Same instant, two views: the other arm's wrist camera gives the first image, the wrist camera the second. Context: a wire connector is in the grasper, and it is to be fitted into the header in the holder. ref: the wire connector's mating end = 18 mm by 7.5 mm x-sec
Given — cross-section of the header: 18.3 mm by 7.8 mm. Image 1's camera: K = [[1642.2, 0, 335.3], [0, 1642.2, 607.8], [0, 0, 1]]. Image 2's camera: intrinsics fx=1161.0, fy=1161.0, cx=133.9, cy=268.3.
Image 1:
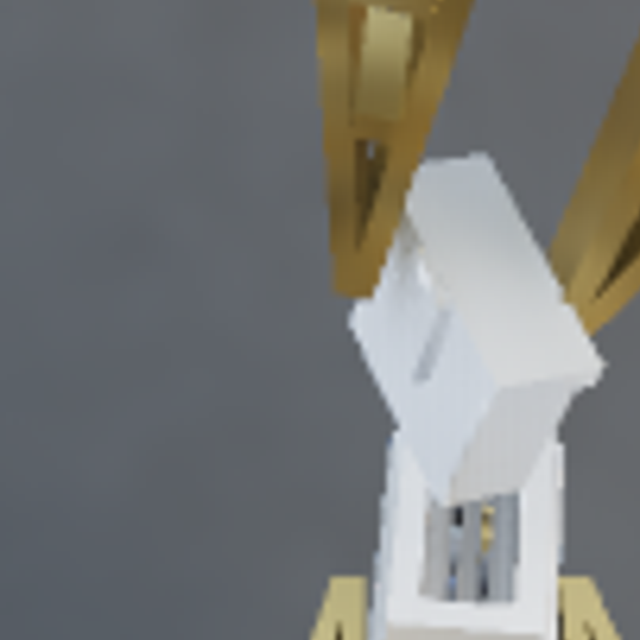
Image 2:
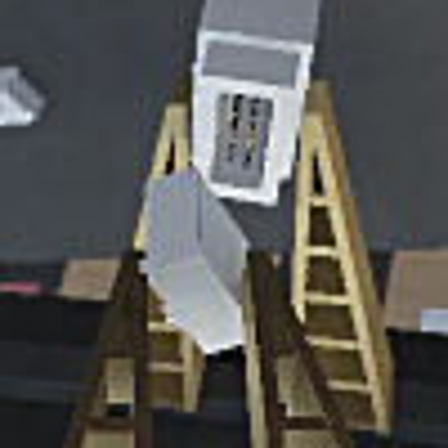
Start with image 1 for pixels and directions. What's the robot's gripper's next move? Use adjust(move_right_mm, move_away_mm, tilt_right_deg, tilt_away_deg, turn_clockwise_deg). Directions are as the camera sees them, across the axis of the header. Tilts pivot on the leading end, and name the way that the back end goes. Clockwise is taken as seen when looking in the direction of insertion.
adjust(3.7, 0.3, -12, 0, 28)
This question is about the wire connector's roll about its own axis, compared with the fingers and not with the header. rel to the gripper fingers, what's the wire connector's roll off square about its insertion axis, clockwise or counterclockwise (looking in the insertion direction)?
counterclockwise
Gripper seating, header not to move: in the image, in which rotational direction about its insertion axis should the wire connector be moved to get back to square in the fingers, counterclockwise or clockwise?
Clockwise
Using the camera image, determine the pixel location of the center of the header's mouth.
(473, 509)
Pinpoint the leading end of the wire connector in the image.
(435, 404)
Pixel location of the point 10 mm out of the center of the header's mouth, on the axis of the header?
(481, 435)
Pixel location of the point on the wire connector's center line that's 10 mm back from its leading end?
(470, 317)
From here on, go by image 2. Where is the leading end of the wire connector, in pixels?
(197, 213)
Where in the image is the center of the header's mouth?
(239, 143)
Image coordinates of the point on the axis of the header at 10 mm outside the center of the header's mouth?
(229, 195)
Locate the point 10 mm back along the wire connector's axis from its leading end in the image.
(201, 273)
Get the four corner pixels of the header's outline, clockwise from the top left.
(217, 90), (275, 99), (260, 191), (207, 182)
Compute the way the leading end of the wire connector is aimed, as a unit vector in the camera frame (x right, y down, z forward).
[-0.01, -0.78, 0.62]
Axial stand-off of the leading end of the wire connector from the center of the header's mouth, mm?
14 mm
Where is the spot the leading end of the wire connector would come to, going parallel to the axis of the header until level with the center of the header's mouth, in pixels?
(213, 140)
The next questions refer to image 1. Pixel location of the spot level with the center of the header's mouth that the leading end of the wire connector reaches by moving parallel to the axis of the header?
(429, 509)
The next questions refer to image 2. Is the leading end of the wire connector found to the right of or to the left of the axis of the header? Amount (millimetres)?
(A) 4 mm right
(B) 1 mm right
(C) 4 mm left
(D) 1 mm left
C
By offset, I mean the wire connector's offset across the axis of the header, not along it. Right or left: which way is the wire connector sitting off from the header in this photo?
left
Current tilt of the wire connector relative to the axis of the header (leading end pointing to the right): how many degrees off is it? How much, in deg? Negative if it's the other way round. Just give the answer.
-12
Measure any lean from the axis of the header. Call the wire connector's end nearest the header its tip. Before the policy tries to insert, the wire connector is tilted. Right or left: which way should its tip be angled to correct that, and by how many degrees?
Right, 12 degrees
